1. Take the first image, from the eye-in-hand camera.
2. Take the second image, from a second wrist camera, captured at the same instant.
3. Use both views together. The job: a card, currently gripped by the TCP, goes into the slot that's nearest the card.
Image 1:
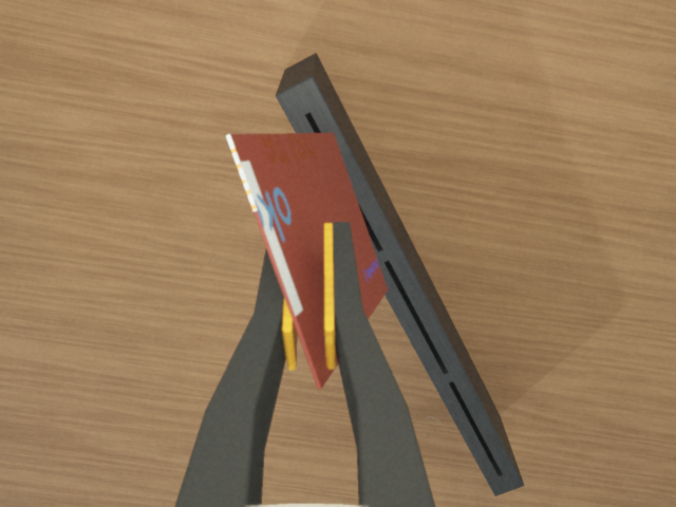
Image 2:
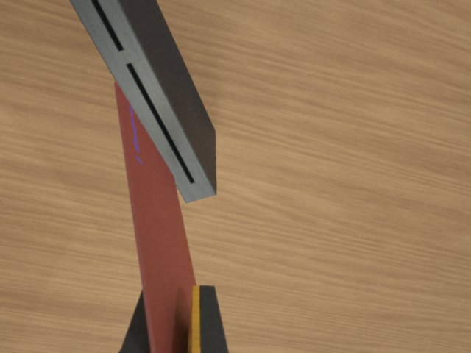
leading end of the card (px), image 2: (148, 136)
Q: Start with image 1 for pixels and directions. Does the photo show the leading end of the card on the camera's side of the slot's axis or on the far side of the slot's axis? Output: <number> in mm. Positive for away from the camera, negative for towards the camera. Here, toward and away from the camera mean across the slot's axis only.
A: 5
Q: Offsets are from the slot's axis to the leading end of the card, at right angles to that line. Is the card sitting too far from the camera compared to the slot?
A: Yes
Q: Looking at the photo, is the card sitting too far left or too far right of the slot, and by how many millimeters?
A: Too far right, 4 mm
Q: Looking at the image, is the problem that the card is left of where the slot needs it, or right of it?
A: It's right of it.
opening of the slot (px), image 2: (164, 129)
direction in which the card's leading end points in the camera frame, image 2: [-0.24, -0.81, 0.53]
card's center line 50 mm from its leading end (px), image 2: (173, 274)
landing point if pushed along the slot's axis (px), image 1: (358, 199)
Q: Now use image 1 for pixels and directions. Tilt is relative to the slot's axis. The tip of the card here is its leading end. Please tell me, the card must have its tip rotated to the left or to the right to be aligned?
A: To the left.
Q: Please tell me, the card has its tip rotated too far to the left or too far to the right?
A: Too far to the right.
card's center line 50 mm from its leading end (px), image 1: (320, 236)
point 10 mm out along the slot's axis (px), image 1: (346, 196)
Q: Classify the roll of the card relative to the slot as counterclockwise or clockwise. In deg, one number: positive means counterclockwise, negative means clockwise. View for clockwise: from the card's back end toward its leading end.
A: -5.5
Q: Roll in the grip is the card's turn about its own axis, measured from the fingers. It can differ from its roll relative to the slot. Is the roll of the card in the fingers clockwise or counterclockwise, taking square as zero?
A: counterclockwise
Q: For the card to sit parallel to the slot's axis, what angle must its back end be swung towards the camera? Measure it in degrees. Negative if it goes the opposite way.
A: -16.2
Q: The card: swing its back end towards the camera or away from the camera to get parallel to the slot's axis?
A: away
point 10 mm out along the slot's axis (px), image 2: (161, 145)
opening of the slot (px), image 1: (345, 185)
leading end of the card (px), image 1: (360, 212)
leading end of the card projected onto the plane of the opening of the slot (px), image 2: (152, 116)
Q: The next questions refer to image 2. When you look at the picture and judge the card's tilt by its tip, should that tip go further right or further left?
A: The tip should go further right.
